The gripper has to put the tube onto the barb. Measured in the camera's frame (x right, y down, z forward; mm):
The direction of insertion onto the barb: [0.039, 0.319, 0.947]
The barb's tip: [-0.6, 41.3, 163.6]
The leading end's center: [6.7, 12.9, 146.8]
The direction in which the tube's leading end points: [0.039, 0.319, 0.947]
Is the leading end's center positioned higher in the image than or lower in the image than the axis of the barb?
Higher

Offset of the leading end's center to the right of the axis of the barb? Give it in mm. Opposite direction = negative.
8

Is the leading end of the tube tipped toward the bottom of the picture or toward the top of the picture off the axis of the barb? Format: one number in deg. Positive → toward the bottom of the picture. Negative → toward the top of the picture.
0

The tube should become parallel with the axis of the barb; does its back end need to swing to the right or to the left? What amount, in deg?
0 degrees
